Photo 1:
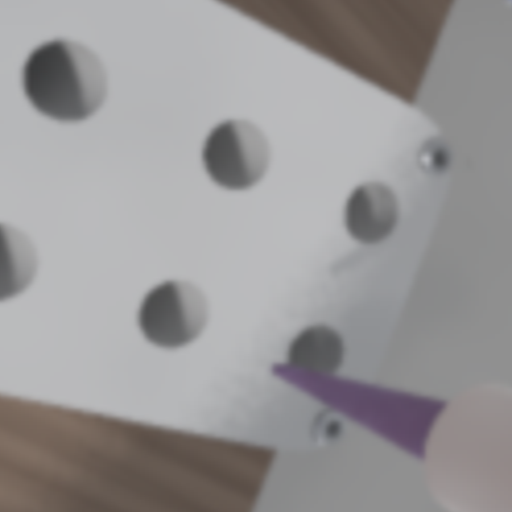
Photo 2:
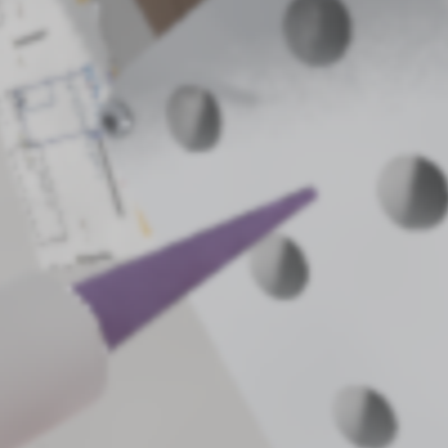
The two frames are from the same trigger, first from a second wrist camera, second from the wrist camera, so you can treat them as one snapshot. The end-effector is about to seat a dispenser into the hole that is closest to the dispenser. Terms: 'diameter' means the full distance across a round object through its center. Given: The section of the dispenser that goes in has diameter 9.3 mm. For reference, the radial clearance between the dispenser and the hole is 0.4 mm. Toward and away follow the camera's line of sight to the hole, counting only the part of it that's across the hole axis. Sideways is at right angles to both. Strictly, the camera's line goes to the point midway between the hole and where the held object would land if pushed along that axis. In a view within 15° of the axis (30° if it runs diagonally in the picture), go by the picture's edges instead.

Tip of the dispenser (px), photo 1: (277, 368)
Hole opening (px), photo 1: (174, 314)
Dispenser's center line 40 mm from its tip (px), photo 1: (463, 442)
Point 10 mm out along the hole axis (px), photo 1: (214, 333)
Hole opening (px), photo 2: (413, 193)
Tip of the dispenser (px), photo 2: (311, 193)
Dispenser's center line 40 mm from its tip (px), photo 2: (73, 328)
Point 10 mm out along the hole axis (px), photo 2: (364, 217)
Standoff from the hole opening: 17.9 mm
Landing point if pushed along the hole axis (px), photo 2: (400, 151)
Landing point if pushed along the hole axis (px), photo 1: (204, 333)
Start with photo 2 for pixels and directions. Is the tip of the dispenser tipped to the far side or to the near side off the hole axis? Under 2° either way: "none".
Near side
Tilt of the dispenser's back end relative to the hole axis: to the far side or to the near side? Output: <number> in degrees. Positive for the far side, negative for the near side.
+3
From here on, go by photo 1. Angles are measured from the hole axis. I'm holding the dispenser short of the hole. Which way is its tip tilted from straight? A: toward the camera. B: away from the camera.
B
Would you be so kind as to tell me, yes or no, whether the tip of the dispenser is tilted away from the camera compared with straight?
Yes
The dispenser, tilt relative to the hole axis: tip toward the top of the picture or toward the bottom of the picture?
Down
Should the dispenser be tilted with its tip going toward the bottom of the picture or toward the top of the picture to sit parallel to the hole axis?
Up
